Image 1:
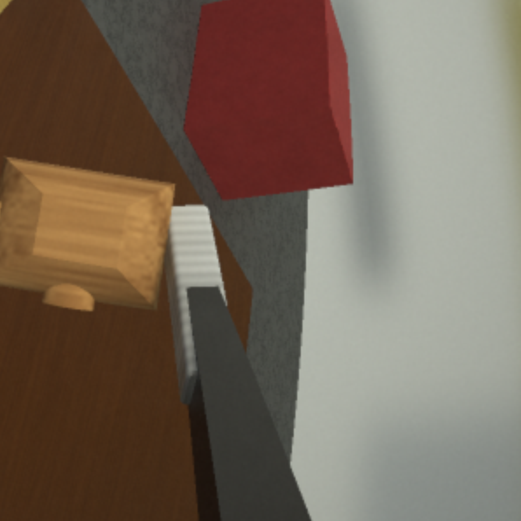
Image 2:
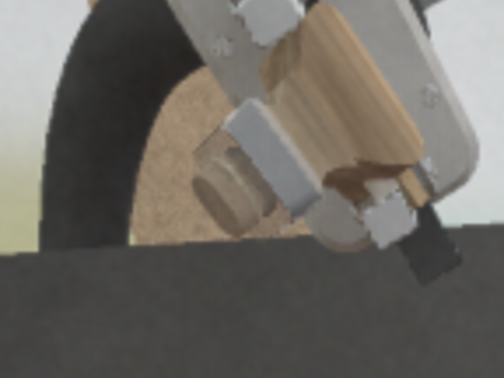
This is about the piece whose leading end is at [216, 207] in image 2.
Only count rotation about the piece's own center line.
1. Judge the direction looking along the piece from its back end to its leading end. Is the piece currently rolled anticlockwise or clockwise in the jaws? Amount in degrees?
clockwise, 9°
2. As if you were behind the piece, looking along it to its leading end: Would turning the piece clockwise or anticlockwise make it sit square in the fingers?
anticlockwise
